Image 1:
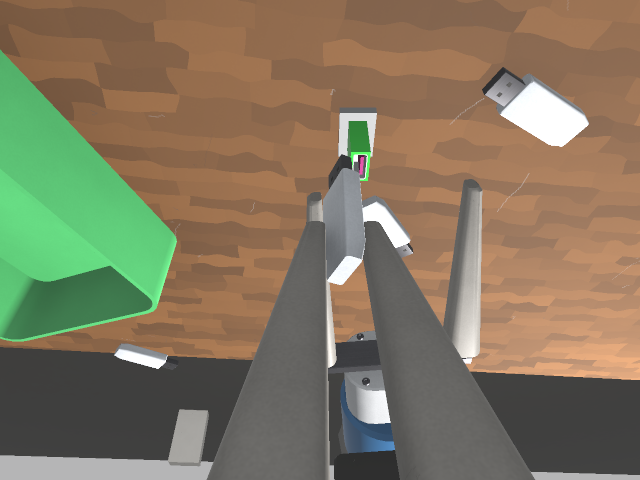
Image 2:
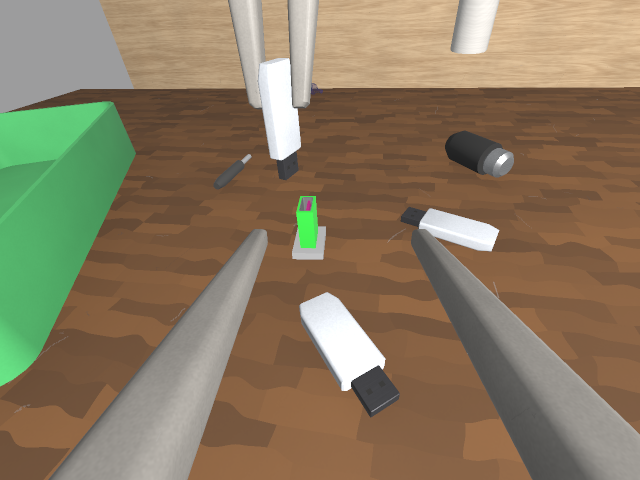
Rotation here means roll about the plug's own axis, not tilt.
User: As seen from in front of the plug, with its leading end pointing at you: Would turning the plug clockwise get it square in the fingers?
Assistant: Yes
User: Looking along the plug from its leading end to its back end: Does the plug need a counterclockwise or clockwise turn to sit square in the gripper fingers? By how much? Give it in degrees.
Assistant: 24° clockwise
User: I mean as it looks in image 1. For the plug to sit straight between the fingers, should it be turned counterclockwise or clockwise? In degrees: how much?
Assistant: 24° counterclockwise
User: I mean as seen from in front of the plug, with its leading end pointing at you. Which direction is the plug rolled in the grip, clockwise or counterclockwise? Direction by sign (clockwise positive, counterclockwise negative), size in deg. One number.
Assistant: -24
